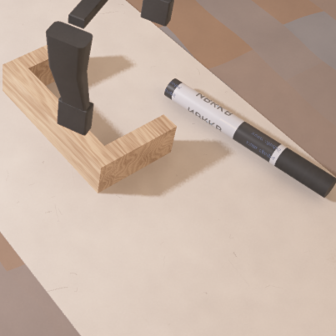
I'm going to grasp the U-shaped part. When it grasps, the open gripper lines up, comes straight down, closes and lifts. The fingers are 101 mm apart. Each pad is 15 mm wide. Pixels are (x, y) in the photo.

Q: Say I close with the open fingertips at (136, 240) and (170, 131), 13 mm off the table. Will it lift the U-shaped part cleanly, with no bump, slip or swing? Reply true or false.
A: false
